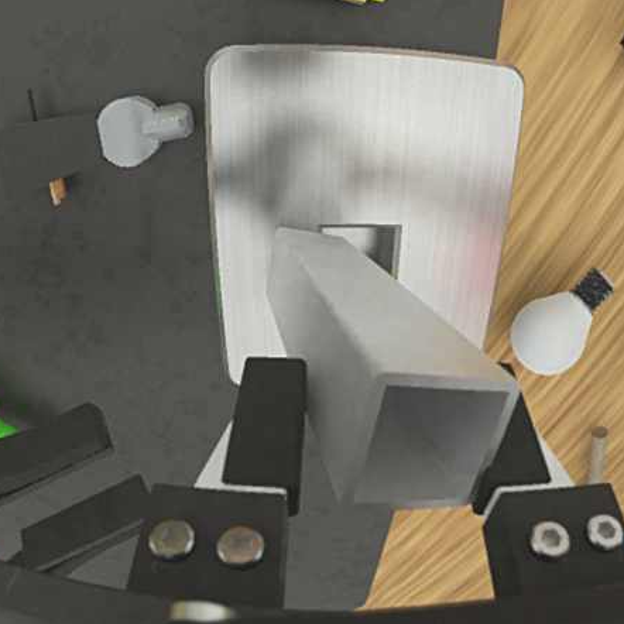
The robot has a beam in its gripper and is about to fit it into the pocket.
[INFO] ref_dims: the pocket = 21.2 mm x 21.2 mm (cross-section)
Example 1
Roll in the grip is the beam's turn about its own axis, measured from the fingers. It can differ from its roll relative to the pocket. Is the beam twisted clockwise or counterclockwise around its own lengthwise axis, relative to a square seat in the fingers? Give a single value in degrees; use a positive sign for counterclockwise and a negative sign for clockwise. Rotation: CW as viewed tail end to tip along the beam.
-10
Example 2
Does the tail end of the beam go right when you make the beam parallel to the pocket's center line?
no
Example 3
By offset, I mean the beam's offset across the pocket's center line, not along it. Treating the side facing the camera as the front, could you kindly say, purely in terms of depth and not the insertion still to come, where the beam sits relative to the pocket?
In front of it
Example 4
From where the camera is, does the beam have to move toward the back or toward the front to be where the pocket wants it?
back
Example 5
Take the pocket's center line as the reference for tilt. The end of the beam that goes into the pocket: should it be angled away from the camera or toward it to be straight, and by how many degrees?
Toward the camera, 7°
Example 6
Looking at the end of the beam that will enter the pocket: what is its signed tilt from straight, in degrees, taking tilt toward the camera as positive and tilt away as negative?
-7°
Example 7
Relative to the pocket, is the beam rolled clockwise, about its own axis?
yes
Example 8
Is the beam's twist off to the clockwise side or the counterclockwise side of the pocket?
clockwise
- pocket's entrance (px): (358, 263)
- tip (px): (305, 266)
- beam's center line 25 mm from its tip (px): (323, 292)
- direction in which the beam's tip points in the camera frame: [-0.25, -0.34, 0.91]
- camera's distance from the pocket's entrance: 14.1 cm
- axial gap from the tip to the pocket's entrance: 2.7 mm
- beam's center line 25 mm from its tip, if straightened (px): (310, 308)
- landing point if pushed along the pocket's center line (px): (304, 262)
